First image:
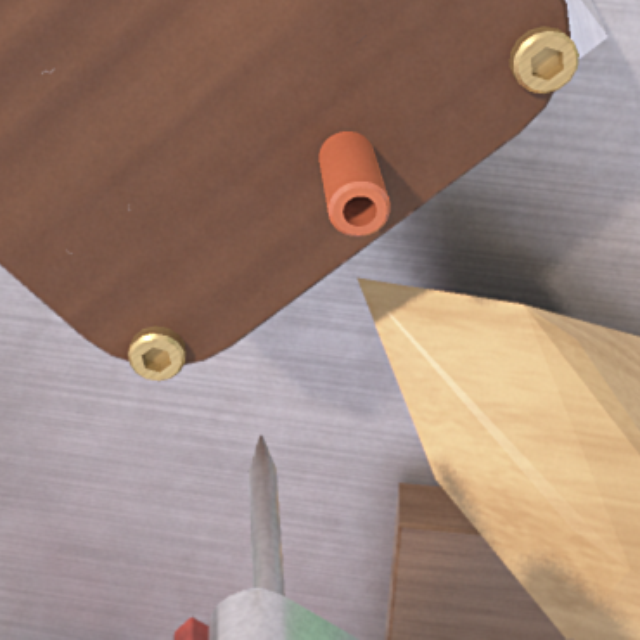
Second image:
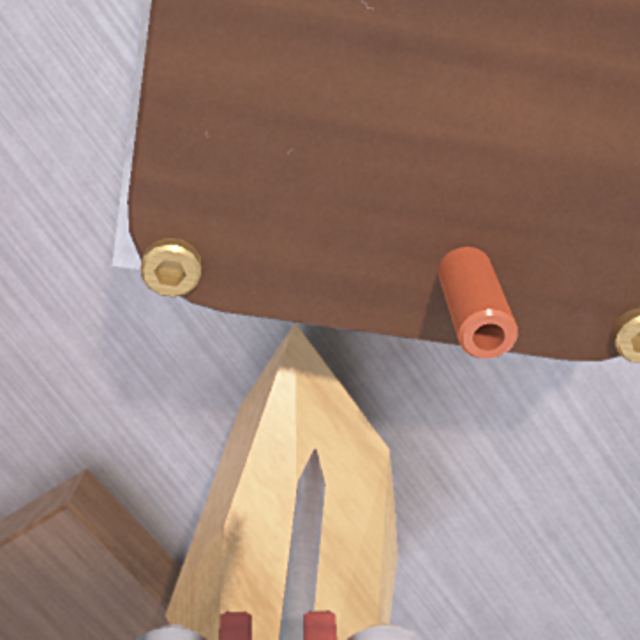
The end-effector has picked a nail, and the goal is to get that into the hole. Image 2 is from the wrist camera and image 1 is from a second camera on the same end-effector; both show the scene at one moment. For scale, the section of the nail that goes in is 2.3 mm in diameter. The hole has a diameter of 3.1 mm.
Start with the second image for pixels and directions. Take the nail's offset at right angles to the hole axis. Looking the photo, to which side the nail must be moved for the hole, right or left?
Right
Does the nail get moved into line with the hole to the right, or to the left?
right
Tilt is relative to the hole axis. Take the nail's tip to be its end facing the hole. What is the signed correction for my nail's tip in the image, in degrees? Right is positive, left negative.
-9°
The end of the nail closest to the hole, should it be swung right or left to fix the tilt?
It should be swung left.
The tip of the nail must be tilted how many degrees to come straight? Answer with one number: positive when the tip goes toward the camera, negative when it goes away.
-6°
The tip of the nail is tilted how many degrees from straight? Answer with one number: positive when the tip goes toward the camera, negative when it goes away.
+6°
